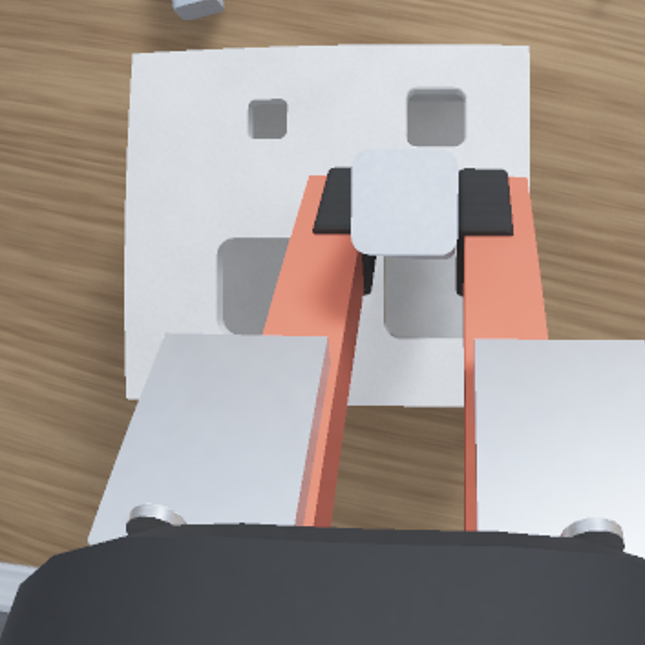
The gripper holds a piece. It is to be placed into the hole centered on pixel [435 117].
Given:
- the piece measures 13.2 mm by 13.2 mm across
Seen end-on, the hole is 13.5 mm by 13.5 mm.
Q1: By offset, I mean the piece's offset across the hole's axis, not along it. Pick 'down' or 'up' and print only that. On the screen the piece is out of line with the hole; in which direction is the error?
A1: down
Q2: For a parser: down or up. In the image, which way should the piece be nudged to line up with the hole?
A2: up
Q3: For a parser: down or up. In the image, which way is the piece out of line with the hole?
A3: down
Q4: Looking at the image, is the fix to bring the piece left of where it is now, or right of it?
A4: The fix is to bring it right.
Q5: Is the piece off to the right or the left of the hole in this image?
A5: The left
